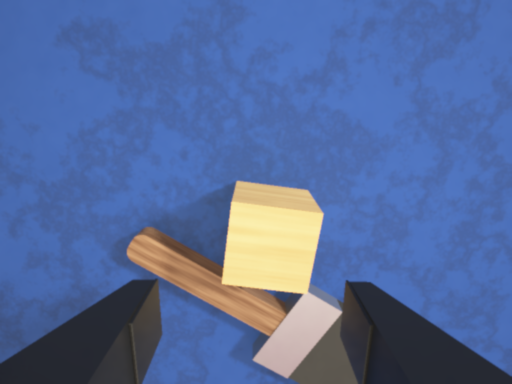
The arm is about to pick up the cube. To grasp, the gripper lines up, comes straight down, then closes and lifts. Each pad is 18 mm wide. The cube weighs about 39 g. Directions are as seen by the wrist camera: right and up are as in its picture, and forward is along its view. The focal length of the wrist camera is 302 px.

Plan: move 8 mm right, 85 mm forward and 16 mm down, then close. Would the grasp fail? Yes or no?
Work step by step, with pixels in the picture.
Open fingertips: (223, 277) and (313, 278)
Their height above the table: 15 mm
Way in: clear.
The fingers overlap it by 25 mm from their tips.
They meet a corner or a slope.
That's too steep for friction to hold.
Answer: Yes
